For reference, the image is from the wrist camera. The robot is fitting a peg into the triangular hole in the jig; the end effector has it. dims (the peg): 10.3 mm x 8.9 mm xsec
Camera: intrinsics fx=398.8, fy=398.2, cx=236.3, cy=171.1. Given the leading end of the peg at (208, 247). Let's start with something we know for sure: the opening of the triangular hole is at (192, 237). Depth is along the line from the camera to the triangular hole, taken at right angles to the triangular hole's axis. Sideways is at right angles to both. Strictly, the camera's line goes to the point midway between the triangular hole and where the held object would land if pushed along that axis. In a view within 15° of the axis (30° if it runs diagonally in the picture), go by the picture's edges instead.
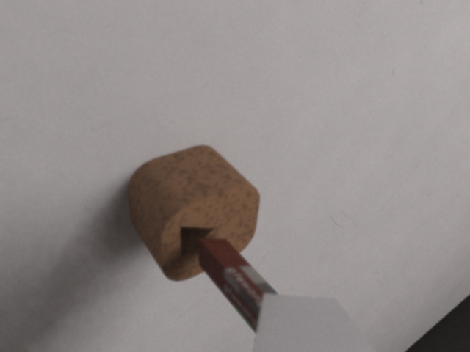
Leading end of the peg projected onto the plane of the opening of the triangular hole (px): (203, 241)
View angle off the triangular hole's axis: 53.2°
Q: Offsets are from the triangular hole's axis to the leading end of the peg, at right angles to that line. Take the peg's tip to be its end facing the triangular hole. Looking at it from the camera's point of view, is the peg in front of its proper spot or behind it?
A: behind
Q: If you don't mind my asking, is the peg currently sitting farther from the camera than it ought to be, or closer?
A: farther
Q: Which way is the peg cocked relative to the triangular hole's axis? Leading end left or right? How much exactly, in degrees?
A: Left, 2.5°
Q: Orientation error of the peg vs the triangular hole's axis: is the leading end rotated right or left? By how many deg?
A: Left, 2.5°
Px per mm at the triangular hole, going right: 3.8
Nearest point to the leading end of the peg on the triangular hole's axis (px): (197, 244)
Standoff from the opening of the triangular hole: 2.7 mm
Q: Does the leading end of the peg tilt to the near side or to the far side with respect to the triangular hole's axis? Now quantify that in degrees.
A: Far side, 0.7°
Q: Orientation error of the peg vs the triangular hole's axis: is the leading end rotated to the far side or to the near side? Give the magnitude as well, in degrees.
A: Far side, 0.7°
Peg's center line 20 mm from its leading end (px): (253, 298)
